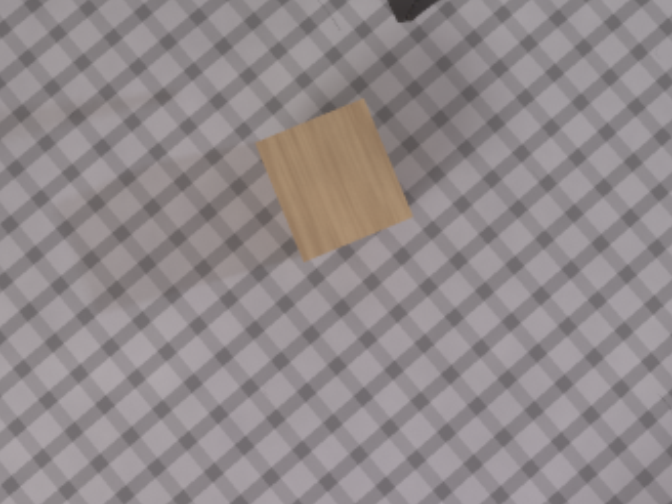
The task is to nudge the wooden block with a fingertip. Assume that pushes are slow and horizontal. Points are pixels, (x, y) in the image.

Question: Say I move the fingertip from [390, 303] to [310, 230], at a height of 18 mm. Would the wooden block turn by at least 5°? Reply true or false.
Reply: true
